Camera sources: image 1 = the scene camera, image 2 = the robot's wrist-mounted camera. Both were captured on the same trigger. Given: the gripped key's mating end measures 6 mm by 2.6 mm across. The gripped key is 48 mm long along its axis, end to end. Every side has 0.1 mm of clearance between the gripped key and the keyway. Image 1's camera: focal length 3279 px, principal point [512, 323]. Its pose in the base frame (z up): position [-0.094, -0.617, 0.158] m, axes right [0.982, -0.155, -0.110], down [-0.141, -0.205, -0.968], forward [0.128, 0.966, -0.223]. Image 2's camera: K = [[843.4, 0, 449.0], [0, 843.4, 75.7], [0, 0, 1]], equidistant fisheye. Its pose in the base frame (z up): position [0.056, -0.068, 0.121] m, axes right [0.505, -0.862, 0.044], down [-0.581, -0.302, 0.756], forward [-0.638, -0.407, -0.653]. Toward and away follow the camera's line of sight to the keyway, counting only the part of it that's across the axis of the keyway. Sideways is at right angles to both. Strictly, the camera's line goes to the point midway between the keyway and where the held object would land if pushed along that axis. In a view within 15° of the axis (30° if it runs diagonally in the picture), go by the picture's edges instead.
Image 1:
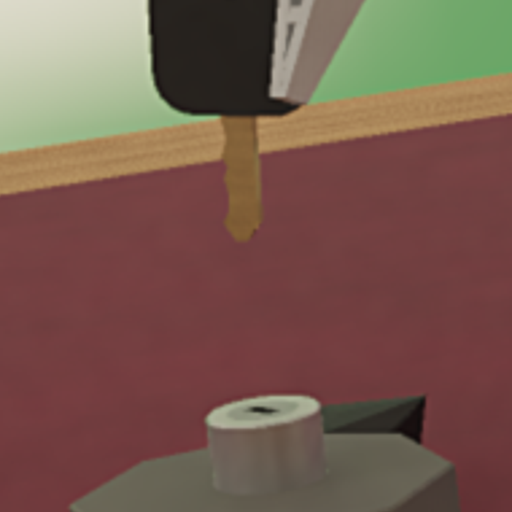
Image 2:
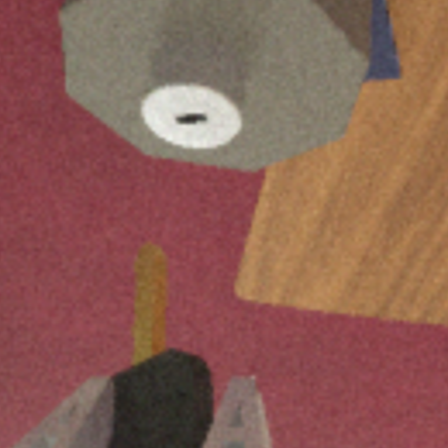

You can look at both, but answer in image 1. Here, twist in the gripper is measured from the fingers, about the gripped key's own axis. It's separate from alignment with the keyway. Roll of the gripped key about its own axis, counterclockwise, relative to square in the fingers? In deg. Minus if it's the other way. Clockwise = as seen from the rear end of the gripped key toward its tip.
31
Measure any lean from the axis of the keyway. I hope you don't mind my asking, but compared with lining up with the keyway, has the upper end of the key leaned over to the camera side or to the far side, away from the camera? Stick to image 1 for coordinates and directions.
Camera side
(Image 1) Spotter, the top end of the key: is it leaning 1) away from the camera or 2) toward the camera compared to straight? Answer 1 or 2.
2
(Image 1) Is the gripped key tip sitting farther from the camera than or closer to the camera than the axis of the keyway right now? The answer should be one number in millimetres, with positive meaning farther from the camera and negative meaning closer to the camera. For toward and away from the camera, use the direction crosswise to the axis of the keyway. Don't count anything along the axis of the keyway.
3.3
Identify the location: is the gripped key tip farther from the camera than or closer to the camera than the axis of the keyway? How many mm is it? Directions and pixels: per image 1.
3.3 mm farther
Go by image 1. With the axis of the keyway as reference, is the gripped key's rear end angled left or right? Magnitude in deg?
4° right
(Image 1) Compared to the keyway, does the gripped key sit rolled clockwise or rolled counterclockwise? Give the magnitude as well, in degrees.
31° counterclockwise
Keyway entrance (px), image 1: [262, 410]
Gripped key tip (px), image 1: [244, 238]
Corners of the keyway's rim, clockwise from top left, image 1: [244, 410], [256, 406], [281, 410], [268, 414]
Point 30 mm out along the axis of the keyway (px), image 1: [239, 233]
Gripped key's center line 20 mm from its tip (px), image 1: [236, 120]
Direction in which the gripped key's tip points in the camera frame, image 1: [0.03, 0.95, 0.31]
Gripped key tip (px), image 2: [150, 246]
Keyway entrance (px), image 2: [191, 118]
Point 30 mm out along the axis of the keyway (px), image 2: [167, 262]
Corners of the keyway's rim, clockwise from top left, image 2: [173, 115], [204, 112], [209, 121], [178, 124]
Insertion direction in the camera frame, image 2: [-0.04, -0.76, 0.65]
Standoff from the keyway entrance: 28.4 mm
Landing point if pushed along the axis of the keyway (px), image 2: [175, 110]
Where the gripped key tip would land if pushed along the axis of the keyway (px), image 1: [266, 405]
